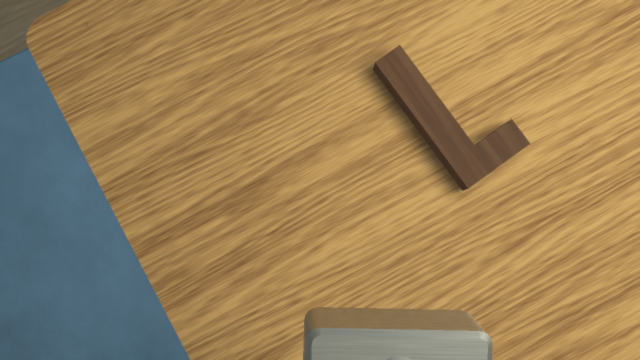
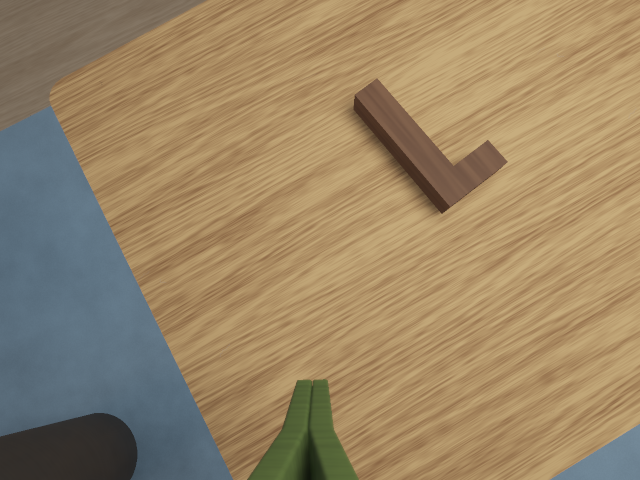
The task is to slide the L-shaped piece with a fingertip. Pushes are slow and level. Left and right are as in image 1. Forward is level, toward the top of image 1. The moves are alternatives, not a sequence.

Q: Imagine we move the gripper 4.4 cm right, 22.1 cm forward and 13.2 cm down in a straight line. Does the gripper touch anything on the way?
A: Yes

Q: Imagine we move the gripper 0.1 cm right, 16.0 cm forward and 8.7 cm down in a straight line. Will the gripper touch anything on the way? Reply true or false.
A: false

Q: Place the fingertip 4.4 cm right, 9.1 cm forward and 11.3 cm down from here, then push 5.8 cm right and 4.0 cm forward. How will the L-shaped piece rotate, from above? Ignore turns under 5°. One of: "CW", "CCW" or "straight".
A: CCW

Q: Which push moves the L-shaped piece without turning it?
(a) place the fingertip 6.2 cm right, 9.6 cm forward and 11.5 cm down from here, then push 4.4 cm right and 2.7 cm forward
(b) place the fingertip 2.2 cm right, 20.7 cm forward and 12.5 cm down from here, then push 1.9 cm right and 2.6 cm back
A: (b)

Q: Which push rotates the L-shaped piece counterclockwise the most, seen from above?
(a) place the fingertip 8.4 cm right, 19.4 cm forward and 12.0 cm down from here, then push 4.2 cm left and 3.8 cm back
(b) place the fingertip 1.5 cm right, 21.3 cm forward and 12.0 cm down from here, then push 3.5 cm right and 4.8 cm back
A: (a)

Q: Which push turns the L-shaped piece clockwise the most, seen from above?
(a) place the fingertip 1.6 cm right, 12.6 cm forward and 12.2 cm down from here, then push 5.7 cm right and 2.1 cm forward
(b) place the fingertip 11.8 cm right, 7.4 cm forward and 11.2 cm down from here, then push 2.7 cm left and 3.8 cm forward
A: (a)

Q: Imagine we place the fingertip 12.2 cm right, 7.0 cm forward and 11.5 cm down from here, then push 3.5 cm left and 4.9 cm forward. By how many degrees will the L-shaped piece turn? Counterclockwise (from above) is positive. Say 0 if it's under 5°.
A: 0

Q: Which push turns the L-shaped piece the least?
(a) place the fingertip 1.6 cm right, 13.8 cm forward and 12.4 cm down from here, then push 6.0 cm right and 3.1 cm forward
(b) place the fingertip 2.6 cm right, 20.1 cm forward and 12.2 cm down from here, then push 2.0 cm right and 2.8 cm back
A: (b)

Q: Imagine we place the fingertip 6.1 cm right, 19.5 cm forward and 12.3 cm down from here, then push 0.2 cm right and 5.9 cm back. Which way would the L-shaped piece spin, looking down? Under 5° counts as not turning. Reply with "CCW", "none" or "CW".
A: CCW

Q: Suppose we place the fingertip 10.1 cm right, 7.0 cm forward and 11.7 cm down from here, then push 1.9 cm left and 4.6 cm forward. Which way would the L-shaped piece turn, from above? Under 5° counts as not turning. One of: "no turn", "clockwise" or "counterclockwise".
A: no turn
